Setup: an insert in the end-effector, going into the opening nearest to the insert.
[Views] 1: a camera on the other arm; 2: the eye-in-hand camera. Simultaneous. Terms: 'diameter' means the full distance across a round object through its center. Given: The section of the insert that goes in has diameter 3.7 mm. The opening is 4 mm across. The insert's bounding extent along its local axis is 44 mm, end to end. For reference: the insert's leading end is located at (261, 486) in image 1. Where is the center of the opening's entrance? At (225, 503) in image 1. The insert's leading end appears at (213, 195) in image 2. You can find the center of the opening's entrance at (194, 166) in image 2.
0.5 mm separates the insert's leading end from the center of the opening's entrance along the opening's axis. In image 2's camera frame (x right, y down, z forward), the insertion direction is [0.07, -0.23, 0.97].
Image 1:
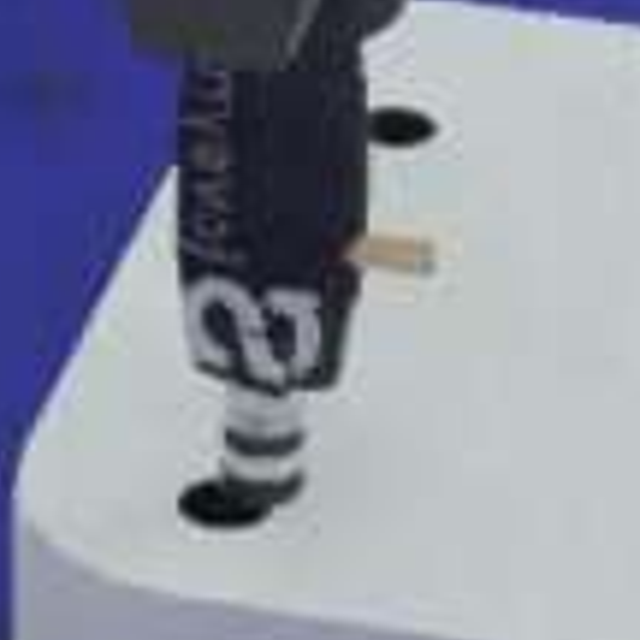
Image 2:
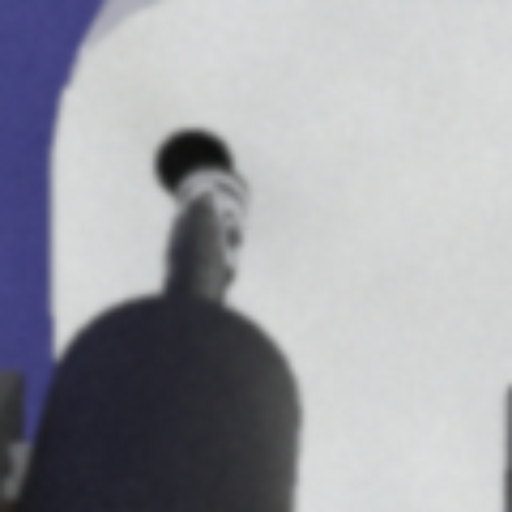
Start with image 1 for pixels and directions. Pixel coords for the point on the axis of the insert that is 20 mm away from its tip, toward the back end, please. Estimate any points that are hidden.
(274, 90)

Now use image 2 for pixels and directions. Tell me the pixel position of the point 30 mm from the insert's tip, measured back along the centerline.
(163, 470)

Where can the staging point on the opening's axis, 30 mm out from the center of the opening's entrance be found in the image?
(138, 433)

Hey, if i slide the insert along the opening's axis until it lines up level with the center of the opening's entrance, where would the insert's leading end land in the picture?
(214, 191)

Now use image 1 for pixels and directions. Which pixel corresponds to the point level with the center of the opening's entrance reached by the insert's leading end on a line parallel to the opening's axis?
(261, 495)

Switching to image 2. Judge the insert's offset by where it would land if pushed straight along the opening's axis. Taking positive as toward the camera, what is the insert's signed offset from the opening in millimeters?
-1.2 mm

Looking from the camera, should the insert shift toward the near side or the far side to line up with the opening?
Near side
